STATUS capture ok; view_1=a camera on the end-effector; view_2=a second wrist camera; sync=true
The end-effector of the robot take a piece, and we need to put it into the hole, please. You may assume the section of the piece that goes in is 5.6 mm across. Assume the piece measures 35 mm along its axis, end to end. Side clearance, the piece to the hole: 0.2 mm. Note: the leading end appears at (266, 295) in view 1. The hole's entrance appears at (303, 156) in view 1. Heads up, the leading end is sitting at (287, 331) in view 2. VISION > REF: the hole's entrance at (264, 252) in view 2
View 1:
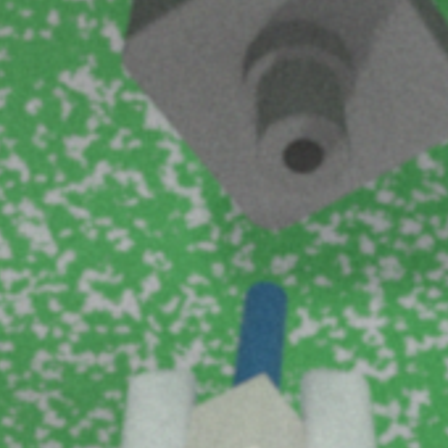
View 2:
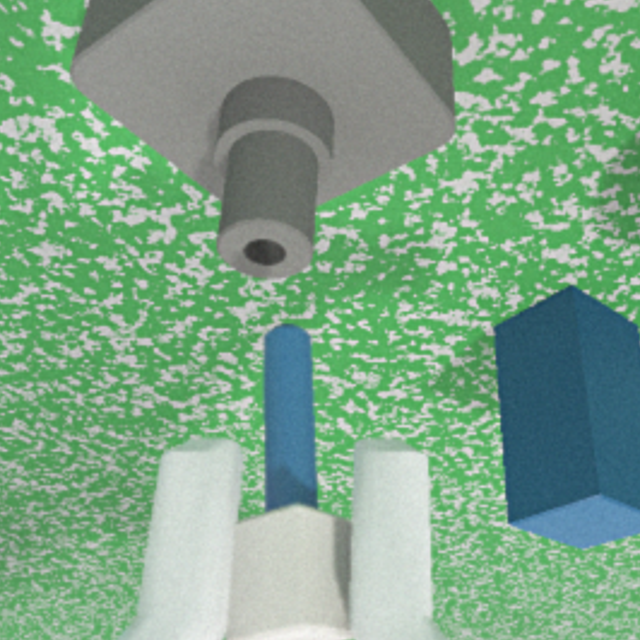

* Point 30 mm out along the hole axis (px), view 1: (313, 299)
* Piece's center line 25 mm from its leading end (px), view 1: (250, 433)
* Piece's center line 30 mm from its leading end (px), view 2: (294, 594)
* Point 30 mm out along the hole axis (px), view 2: (245, 454)
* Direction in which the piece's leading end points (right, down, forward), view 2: [-0.08, -0.89, 0.44]
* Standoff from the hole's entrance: 18 mm
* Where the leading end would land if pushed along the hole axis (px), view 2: (296, 209)
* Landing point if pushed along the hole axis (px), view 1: (264, 210)
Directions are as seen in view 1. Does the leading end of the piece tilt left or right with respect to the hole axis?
Right
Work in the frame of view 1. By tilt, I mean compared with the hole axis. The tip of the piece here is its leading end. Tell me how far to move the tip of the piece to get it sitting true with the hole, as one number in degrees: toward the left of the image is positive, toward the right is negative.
5°
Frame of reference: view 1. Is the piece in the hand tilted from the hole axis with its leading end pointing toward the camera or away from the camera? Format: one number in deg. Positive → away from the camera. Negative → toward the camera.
4
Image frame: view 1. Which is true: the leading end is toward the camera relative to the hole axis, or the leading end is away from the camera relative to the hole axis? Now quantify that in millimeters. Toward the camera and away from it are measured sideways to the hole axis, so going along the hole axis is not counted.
Away, 9 mm
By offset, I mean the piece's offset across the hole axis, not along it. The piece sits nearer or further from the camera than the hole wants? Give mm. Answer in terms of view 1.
Further, 9 mm.
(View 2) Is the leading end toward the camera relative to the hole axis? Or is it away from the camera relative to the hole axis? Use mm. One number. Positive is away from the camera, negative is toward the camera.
-10
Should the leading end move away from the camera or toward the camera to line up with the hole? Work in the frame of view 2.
Away
